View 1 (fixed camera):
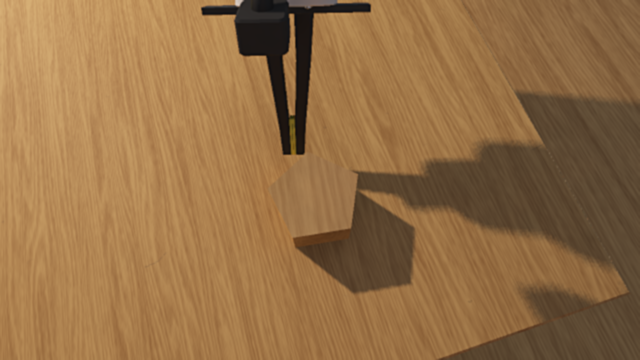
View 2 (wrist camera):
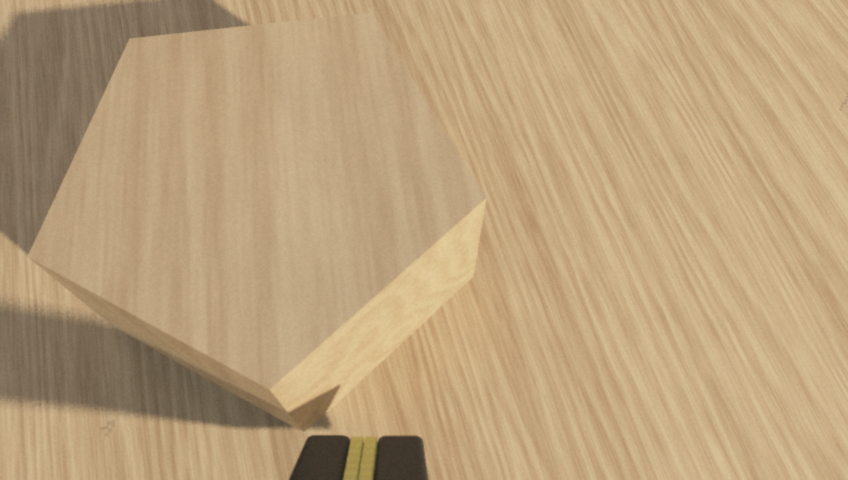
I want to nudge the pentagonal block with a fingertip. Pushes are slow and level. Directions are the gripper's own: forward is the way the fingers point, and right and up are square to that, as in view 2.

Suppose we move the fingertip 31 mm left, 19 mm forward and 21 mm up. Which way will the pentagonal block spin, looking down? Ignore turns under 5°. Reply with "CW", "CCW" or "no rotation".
CW
